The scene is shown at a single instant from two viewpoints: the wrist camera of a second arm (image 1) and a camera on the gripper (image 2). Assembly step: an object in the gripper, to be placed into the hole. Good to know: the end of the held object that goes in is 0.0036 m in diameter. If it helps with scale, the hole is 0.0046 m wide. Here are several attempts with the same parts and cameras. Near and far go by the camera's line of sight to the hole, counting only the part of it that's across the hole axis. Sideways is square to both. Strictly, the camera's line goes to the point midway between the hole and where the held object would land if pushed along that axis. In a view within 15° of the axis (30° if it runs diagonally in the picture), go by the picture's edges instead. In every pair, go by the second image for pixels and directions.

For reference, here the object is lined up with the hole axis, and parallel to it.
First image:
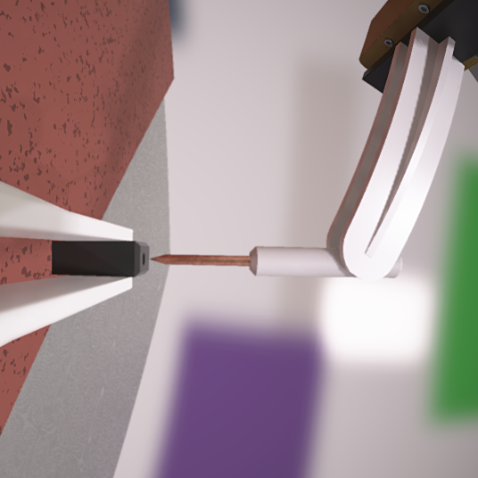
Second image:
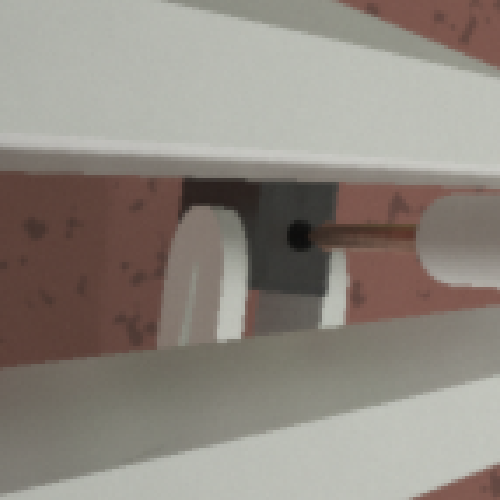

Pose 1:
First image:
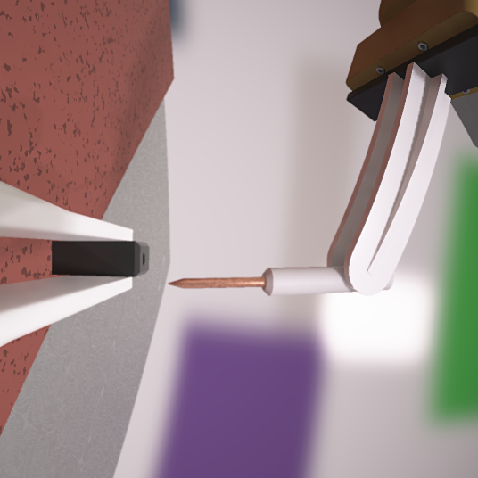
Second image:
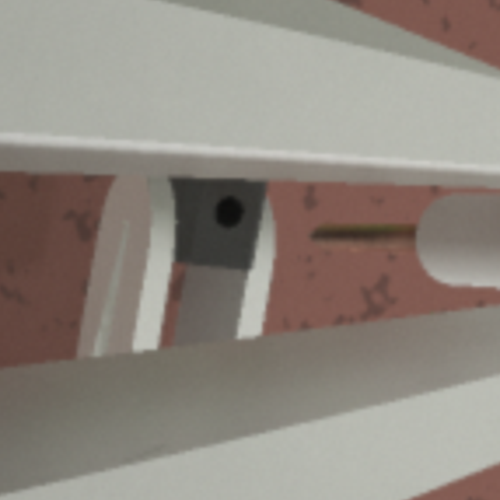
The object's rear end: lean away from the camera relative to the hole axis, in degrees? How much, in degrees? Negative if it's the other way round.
-4

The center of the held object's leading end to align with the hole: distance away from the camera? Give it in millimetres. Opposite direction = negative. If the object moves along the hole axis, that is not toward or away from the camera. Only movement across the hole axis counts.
-8.5
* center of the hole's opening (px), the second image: (229, 212)

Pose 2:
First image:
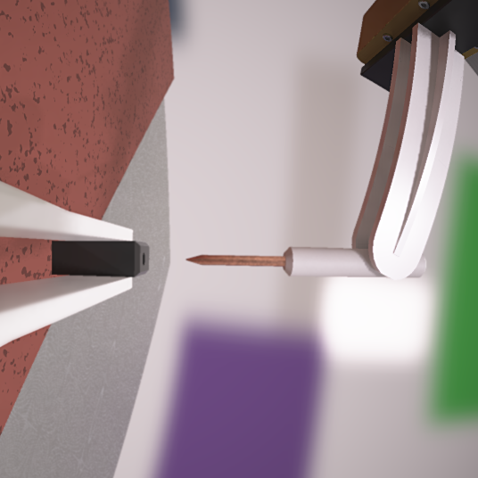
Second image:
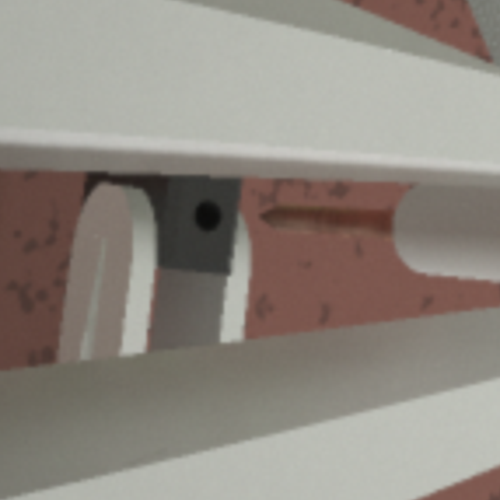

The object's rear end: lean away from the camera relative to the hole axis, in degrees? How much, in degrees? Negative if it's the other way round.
0

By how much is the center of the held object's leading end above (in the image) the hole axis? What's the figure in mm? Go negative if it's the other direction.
0.5
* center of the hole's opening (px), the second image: (208, 215)

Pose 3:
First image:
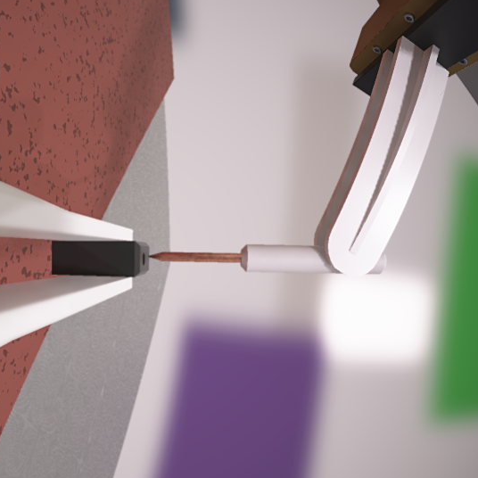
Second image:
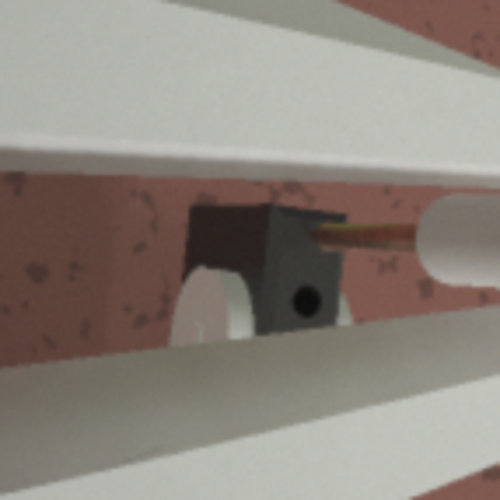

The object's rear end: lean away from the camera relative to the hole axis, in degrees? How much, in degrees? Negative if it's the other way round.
0

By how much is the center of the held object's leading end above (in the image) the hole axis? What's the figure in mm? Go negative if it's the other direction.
9.1
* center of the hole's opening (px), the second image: (307, 301)

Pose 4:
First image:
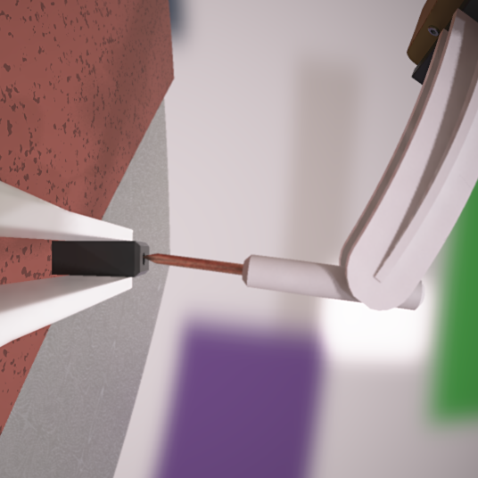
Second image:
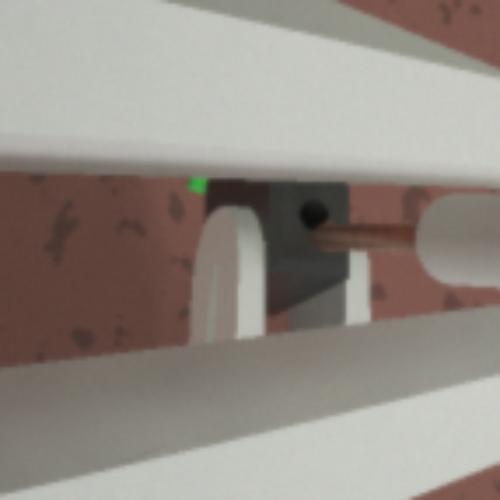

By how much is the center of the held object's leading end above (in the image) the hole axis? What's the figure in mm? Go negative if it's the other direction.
-2.0

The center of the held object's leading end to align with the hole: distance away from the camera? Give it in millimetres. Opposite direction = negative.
2.5
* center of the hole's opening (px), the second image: (314, 215)
